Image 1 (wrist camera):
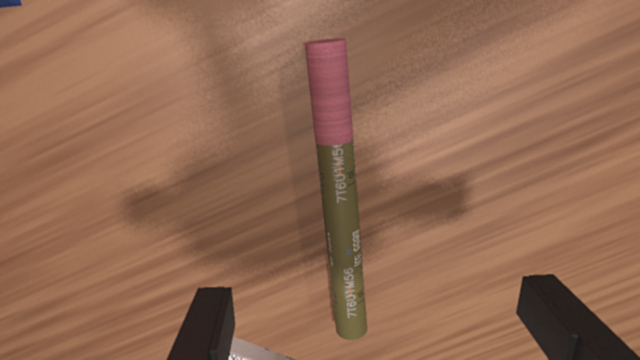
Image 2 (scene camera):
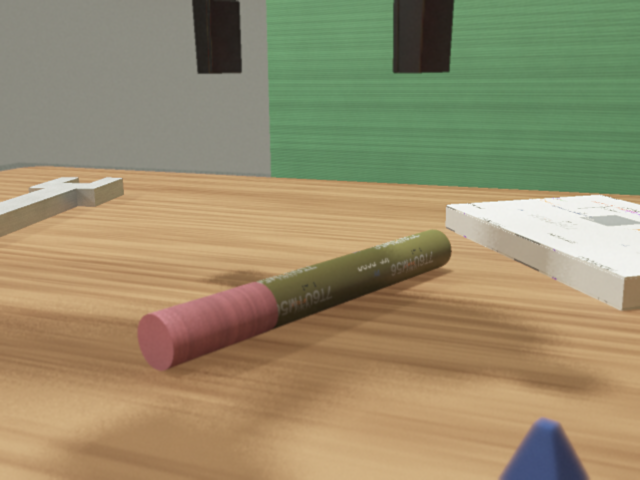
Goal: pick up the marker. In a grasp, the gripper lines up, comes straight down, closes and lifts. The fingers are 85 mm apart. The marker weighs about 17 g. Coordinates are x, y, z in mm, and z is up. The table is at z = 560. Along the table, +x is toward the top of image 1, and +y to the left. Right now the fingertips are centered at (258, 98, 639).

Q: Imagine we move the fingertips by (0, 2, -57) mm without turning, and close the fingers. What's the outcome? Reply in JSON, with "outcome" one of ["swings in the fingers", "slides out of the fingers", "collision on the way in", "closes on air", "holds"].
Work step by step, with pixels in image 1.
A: Open fingertips: (248, 218) and (451, 212)
Their height above the table: 23 mm
Way in: clear.
Between the pads: nothing. They close 7 mm short of it.
Answer: {"outcome": "closes on air"}

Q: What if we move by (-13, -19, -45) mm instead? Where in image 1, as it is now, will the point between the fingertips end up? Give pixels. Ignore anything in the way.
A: (403, 255)
